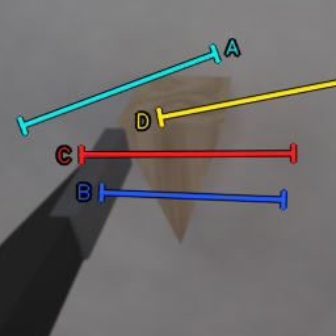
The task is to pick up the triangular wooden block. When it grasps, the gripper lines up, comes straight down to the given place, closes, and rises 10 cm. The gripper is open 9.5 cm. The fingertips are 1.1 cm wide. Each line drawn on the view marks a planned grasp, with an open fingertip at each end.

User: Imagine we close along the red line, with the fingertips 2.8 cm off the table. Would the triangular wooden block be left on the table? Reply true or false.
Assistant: false
